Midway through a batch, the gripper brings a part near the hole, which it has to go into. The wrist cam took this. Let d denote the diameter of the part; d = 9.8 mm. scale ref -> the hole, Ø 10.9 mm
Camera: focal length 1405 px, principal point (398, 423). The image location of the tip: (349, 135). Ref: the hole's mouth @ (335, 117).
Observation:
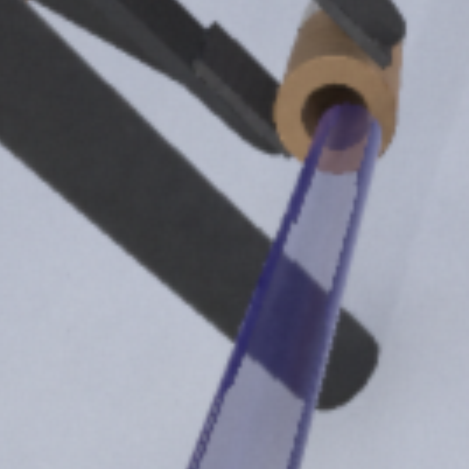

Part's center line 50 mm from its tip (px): (307, 268)
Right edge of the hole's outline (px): (369, 123)
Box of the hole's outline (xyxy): [301, 83, 370, 150]
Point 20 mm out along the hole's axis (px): (326, 163)
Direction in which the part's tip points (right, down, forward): [0.07, -0.49, 0.87]
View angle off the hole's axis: 19°
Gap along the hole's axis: 10 mm
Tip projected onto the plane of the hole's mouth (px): (352, 114)
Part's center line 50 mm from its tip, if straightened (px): (325, 279)

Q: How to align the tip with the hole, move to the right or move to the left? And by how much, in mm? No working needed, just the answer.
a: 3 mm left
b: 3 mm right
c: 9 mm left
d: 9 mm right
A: a

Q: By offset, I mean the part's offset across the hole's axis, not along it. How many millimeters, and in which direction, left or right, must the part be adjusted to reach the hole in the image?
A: 3 mm, left

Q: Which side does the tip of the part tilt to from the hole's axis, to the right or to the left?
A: Right

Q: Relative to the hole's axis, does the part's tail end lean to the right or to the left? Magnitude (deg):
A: Left, 3°

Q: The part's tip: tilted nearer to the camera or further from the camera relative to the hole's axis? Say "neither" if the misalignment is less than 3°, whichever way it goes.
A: neither

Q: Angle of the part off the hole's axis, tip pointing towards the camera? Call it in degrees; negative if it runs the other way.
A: -1

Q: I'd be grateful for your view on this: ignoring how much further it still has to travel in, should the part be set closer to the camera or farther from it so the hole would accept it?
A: farther
